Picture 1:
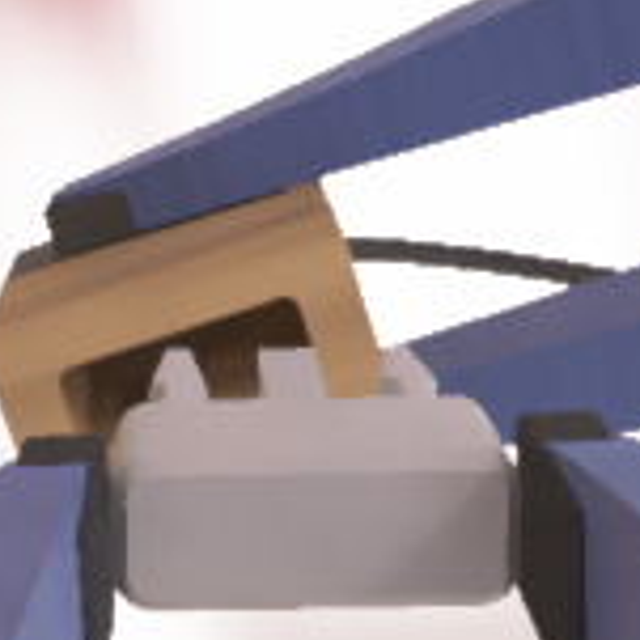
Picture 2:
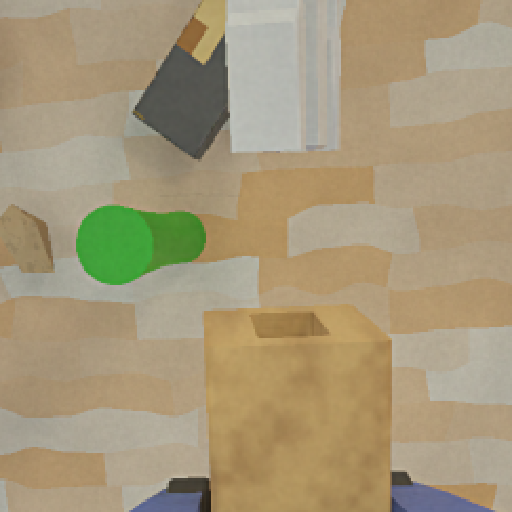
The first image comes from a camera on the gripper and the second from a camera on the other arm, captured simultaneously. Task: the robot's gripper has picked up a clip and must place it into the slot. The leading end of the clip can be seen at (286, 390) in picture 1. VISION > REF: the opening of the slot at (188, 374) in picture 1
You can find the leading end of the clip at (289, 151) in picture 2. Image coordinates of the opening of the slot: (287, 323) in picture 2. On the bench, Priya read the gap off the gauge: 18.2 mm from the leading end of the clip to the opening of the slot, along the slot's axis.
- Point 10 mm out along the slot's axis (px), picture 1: (188, 400)
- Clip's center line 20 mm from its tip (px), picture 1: (299, 451)
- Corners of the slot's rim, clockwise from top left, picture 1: (53, 373), (294, 292), (322, 375), (83, 454)
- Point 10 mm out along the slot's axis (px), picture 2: (285, 231)
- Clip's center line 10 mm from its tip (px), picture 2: (287, 44)
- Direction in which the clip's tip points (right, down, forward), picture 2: [0.03, 0.96, 0.28]
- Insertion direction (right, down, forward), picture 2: [0.04, 0.96, 0.28]
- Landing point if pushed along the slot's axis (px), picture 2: (292, 333)
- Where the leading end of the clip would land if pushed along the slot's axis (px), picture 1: (278, 344)
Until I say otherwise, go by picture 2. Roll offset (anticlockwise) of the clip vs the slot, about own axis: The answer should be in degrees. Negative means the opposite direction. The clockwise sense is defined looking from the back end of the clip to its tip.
-17.7
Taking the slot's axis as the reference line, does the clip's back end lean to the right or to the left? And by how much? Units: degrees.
0.3° right
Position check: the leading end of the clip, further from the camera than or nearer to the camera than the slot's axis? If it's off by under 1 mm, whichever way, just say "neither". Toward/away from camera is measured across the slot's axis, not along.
Nearer
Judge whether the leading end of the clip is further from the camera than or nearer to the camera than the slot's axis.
Nearer
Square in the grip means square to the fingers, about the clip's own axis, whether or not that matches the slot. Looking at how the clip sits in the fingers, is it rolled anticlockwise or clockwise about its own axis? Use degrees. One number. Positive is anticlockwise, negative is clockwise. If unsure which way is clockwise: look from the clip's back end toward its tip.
-1.6
